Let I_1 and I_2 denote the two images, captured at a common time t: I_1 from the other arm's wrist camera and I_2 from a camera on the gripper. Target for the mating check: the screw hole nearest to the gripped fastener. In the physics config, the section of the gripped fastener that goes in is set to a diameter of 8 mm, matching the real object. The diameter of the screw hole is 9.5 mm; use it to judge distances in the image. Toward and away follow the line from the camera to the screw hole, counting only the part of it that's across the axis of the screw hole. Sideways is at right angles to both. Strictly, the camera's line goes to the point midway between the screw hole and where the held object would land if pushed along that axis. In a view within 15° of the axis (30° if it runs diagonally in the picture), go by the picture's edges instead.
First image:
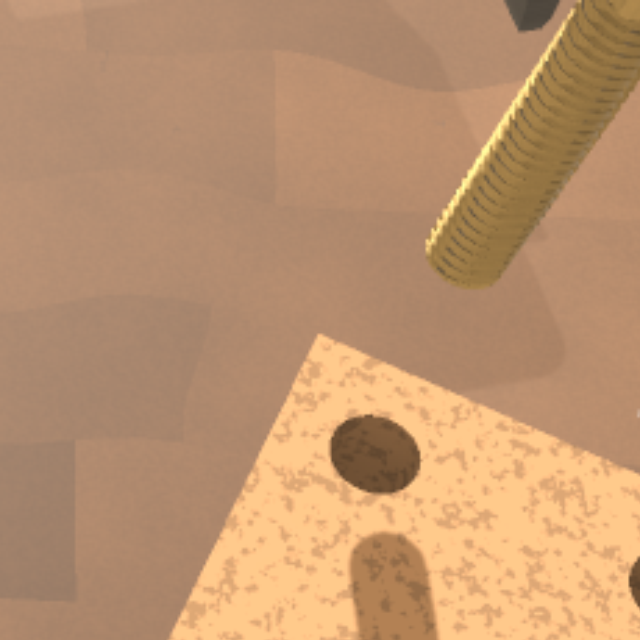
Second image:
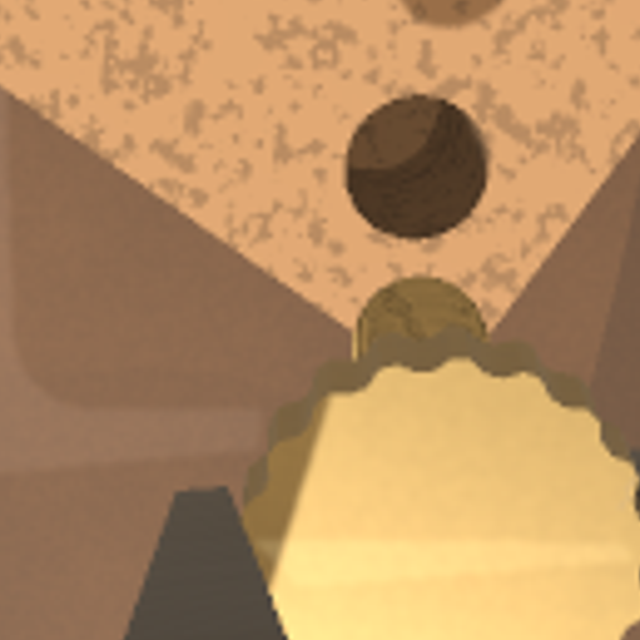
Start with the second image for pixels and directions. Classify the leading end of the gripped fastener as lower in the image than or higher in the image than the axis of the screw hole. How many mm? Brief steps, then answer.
Leading end at (419, 338), screw hole at (416, 167)
Gap along the axis ≈ 25.3 mm
Pushed straight in, it lands at (376, 258)
Its miss has a component of 90.7 px down in the image
Scale that way ≈ 15.15 px/mm
Offset = 90.7 / 15.15 = 6.0 mm
Answer: lower, 6.0 mm
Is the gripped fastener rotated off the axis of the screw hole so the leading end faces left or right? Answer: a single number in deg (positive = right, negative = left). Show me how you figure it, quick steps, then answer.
Leading end at (419, 338)
30 mm back along its center line: (434, 467)
If it were straight, that would be at (485, 462)
The difference has a component of 51.1 px left
At about 19.64 px/mm, that's 51.1 / 19.64 = 2.6 mm
Its back end leans asin(2.6 / 30) = 5° that way, so its leading end points right
Answer: 5
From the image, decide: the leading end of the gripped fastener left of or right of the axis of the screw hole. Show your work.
Leading end at (419, 338), screw hole at (416, 167)
Gap along the axis ≈ 25.3 mm
Pushed straight in, it lands at (376, 258)
Its miss has a component of 37.2 px left
Scale that way ≈ 15.28 px/mm
Offset = 37.2 / 15.28 = 2.4 mm
Answer: left
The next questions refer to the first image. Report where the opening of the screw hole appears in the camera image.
(375, 454)
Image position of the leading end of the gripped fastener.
(463, 258)
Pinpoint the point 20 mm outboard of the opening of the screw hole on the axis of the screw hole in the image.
(437, 344)
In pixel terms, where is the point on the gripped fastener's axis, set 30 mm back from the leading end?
(611, 37)
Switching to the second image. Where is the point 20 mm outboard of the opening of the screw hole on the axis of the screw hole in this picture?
(453, 222)
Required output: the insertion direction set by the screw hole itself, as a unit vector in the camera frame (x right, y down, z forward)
[0.01, -0.29, 0.96]
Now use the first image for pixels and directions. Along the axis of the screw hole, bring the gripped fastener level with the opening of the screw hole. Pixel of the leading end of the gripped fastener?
(383, 403)
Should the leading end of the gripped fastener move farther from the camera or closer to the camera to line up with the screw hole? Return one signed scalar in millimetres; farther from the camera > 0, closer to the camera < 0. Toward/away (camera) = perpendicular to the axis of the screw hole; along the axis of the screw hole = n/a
-6.2
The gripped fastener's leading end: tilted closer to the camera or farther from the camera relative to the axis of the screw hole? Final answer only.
closer
